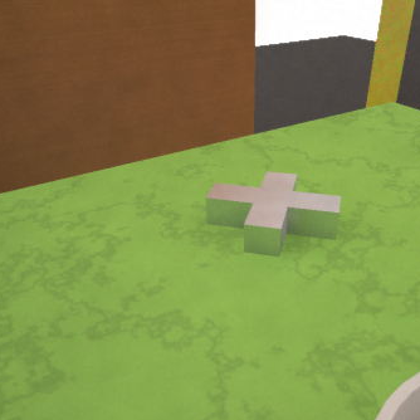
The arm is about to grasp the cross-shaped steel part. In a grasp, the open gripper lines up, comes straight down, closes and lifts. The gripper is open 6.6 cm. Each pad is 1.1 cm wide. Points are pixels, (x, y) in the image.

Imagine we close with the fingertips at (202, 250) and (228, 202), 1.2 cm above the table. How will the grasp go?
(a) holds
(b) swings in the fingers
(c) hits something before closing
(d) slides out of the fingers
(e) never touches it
c
